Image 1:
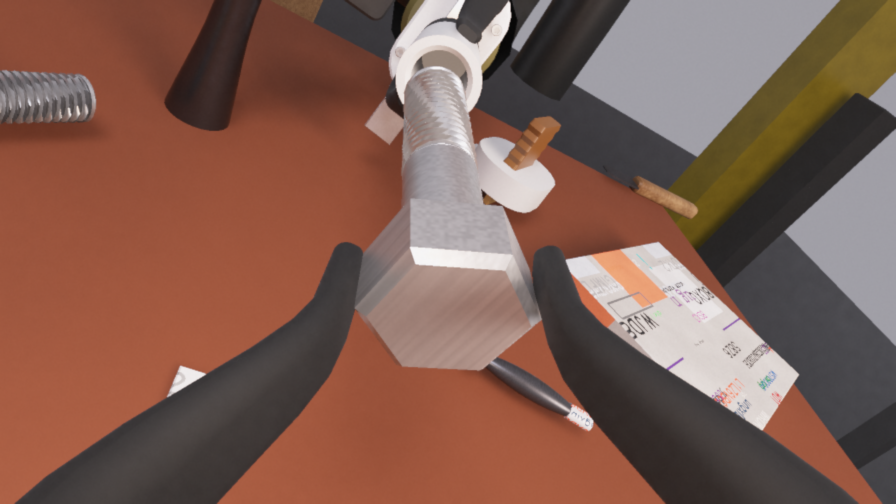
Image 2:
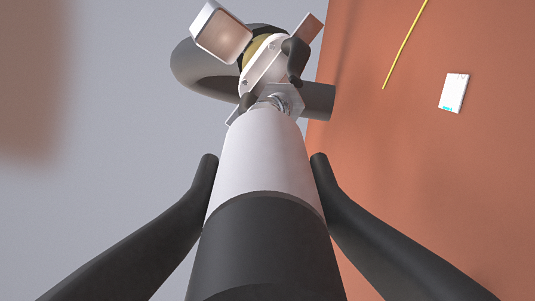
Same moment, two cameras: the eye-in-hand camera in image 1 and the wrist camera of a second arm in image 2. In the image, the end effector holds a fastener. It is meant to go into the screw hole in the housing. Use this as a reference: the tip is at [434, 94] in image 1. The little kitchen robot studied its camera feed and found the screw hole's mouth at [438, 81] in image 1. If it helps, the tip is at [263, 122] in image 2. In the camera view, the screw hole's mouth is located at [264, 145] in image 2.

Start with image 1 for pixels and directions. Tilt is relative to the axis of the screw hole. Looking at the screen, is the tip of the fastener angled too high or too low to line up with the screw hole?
Too high
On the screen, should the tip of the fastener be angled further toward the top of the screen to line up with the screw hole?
No
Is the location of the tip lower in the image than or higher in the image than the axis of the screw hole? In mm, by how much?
Higher, 0.1 mm
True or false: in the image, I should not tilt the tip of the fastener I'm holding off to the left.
True
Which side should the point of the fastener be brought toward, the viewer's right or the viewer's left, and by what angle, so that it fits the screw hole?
The viewer's right, 4.7°
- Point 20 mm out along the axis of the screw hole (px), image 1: [434, 94]
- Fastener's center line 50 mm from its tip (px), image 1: [442, 205]
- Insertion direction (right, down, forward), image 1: [0.04, -0.44, 0.90]
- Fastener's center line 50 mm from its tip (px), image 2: [276, 109]
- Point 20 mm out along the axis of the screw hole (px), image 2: [264, 123]
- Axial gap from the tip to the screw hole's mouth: 21.1 mm
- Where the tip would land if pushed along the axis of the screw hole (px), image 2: [264, 145]
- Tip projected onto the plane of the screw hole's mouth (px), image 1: [438, 80]
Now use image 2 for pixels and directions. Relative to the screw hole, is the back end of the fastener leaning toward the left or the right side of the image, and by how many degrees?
Toward the right side, 7.5 degrees
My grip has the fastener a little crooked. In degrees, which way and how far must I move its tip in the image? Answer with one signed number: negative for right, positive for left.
-7.5°
